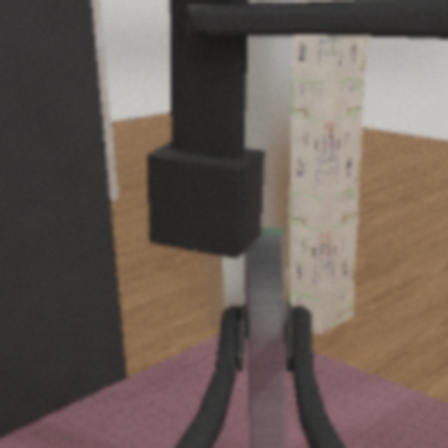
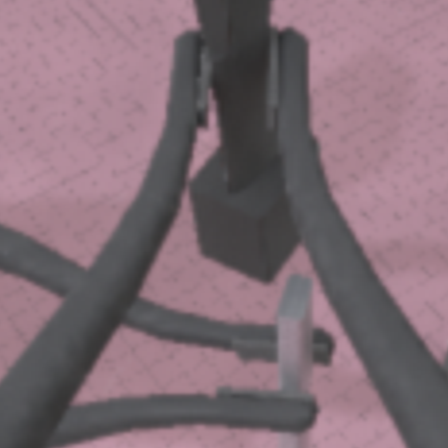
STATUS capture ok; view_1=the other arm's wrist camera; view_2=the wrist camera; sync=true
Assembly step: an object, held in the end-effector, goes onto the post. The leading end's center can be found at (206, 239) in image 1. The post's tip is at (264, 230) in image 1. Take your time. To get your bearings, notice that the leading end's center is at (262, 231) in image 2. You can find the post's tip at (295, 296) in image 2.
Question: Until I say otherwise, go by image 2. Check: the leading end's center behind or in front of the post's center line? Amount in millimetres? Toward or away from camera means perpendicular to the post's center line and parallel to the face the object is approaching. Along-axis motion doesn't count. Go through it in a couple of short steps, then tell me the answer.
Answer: Image 2: leading end at (262, 231), post at (295, 296)
Image 1: leading end at (206, 239), post at (264, 230)
Let g be the gap along the axis, d the offset away from image 2's camera, and s the offset to the right in image 2
s ≈ -4.7 mm
In image 2 it looks 9.4 mm out along the axis: 0.62 g + 0.78 d + 0.02 s = 9.4
In image 1 it looks -1.4 mm out along the axis: 0.95 g - 0.07 d + 0.31 s = -1.4
Solving: g = 0.9 mm, d = 11.5 mm
So: behind, 11.5 mm
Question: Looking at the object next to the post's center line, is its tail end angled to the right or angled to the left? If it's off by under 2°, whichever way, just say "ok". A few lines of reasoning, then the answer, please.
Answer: Leading end at (262, 231)
30 mm back along its center line: (245, 86)
If it were straight, that would be at (258, 78)
The difference has a component of 13.3 px to the left
At about 7.6 px/mm, that's 13.3 / 7.6 = 1.8 mm
Its tail end leans asin(1.8 / 30) = 3° that way, so its leading end points to the right
So: left
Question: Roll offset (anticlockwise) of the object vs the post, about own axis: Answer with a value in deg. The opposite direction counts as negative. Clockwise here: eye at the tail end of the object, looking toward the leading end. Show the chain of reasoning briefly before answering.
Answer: Across its leading end, its midline runs from (227, 216) to (298, 247)
Matched to the post, that would run from (222, 224) to (303, 238)
So it's rolled about 16° clockwise
So: -16
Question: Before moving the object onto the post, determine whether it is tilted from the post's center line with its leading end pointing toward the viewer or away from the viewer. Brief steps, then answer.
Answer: If it were straight, the object would be seen about 42° from end-on
It's seen about 39° from end-on
Its tail end leans 42 - 39 = 3° toward the viewer, so its leading end points away from the viewer
So: away
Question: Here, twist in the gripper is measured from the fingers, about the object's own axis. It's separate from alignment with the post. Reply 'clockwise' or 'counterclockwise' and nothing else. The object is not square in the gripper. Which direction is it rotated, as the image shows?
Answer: clockwise
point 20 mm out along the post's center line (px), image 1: (262, 119)
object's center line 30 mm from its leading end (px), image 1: (208, 58)
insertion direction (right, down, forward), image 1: [0.00, 0.91, 0.42]
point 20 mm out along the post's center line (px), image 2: (295, 198)
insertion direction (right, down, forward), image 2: [0.02, 0.78, 0.63]
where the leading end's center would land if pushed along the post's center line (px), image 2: (262, 235)
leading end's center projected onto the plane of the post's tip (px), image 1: (206, 244)
